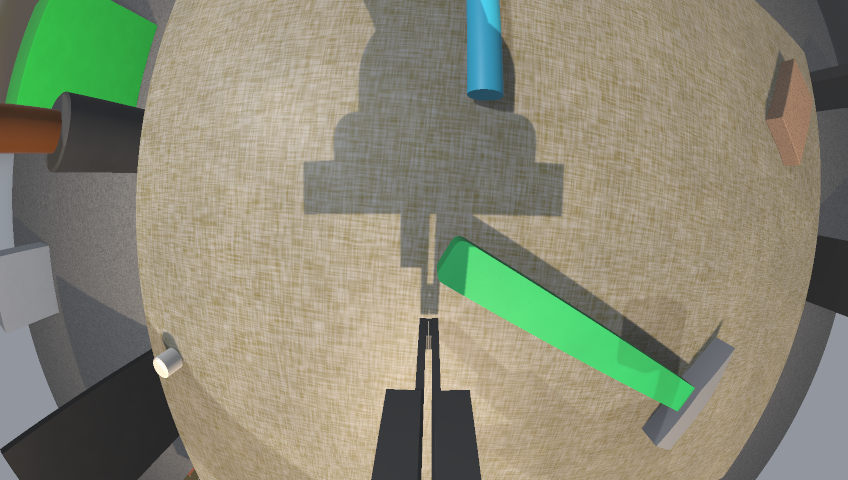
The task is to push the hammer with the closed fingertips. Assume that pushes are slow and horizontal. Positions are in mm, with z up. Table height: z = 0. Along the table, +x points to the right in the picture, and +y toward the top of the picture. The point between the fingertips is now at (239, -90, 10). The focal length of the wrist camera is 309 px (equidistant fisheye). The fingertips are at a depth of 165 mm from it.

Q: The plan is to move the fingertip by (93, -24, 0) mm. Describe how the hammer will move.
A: It slides along with almost no turn.

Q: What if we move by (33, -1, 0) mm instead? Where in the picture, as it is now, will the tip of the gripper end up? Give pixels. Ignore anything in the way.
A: (488, 326)

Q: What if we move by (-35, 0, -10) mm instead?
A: (369, 317)
